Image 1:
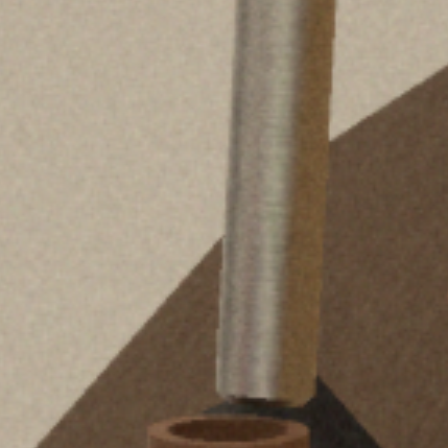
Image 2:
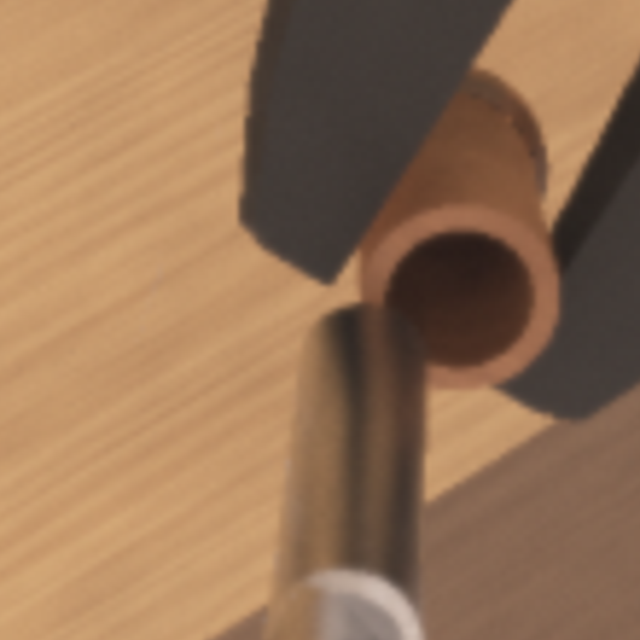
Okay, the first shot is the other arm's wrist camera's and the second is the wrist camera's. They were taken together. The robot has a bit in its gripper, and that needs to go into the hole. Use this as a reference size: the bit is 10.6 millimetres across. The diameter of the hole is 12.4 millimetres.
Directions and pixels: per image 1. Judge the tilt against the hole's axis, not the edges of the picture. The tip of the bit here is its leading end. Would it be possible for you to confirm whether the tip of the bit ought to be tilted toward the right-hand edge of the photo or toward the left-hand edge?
It ought to be tilted toward the right-hand edge.

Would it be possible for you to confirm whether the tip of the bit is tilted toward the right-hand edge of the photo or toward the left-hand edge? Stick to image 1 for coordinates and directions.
It is tilted toward the left-hand edge.

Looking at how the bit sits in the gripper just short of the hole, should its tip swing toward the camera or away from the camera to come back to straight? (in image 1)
Its tip should swing 2° away from the camera.

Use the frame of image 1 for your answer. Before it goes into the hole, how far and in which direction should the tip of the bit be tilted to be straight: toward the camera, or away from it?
2° away from the camera

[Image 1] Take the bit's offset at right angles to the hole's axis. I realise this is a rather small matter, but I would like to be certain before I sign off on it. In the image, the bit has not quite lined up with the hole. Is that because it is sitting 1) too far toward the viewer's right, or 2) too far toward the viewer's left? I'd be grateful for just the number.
1

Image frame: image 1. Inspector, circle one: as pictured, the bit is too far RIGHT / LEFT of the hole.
Right

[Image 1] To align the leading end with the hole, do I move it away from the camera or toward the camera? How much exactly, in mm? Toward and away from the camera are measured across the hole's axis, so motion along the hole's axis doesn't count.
toward, 8.2 mm

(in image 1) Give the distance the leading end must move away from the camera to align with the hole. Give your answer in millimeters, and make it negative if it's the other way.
-8.2

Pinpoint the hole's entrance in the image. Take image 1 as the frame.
[228, 429]

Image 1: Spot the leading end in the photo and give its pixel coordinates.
[264, 401]

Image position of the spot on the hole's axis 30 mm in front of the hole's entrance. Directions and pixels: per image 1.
[228, 133]

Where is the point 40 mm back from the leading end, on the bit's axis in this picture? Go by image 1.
[284, 24]

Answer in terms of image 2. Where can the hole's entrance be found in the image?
[459, 299]

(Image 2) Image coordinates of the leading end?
[364, 357]

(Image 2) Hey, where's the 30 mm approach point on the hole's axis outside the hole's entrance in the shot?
[482, 457]

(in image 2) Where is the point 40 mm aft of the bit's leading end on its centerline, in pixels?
[346, 583]

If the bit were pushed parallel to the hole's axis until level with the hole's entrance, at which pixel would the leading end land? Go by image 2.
[363, 350]

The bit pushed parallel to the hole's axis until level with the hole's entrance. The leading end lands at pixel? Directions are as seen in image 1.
[264, 414]
